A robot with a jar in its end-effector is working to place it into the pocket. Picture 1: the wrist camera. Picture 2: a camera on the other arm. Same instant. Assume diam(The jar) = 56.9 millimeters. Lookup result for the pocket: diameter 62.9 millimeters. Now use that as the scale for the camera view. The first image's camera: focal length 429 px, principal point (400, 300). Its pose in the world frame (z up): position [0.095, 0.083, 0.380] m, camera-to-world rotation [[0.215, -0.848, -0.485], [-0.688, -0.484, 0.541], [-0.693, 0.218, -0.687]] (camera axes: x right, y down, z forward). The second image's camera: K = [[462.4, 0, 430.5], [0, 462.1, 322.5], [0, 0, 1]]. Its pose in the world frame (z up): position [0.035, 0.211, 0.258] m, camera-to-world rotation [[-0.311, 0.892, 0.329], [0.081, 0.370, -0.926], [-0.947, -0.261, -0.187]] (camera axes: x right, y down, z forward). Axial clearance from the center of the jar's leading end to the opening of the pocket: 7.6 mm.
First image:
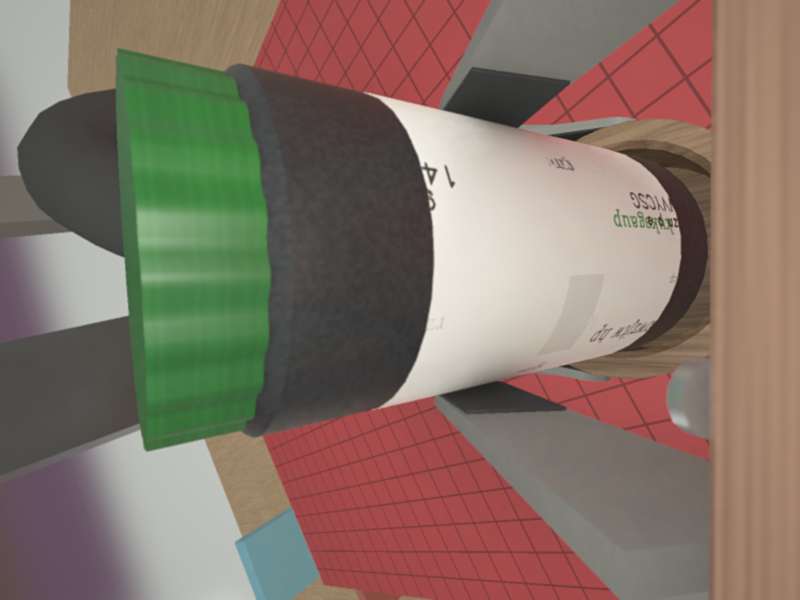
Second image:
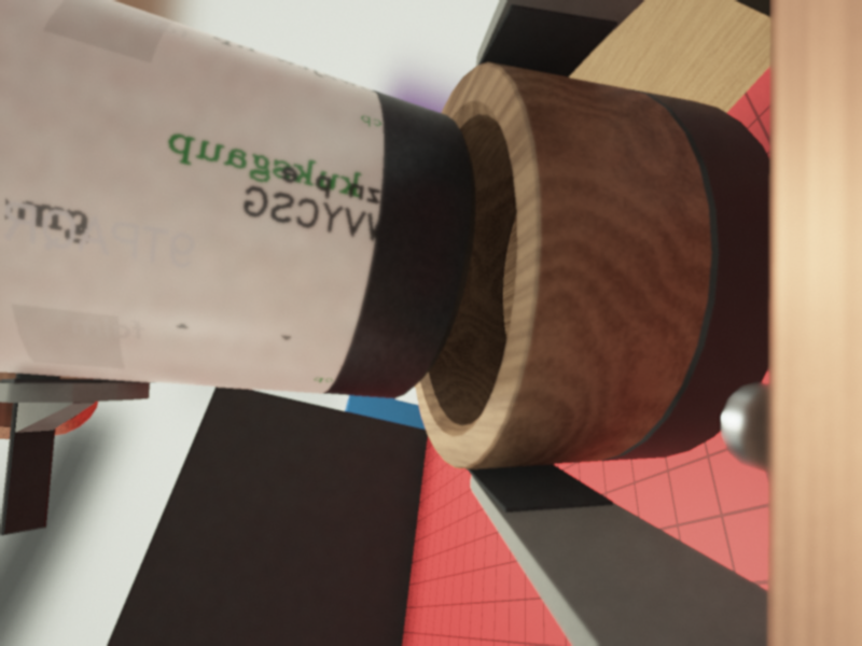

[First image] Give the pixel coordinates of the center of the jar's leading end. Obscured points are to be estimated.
(601, 255)

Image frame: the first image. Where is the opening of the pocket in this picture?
(611, 250)

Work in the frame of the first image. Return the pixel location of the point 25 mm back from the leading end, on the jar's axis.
(547, 256)

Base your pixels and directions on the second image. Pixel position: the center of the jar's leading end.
(412, 261)

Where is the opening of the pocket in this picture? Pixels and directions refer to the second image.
(447, 274)

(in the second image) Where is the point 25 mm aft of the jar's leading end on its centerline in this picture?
(288, 236)

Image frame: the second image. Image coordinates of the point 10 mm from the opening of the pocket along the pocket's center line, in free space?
(401, 271)

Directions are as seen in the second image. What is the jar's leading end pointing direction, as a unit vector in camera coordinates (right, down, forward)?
[0.91, 0.13, 0.39]

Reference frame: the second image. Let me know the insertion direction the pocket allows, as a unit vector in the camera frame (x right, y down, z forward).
[0.97, 0.03, 0.26]

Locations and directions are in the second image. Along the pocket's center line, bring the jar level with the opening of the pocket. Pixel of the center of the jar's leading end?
(447, 263)

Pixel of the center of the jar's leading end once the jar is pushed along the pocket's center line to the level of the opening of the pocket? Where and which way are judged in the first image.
(611, 257)

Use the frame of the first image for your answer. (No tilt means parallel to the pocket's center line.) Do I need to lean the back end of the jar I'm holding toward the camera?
Yes.

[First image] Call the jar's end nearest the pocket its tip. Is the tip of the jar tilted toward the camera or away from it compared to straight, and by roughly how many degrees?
Toward the camera, 7°

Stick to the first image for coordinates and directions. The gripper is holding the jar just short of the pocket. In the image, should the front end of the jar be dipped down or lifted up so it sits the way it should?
down

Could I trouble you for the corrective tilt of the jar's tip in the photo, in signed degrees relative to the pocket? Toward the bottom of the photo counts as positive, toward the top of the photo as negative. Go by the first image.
+7°

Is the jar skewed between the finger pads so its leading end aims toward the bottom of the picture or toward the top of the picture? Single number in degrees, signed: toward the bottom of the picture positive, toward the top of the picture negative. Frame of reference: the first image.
-5

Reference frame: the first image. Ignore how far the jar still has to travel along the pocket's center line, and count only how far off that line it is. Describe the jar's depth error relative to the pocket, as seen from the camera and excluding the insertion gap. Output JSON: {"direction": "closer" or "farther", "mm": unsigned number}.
{"direction": "closer", "mm": 0.8}

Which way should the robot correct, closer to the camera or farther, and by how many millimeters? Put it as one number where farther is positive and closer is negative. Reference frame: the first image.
+0.8 mm
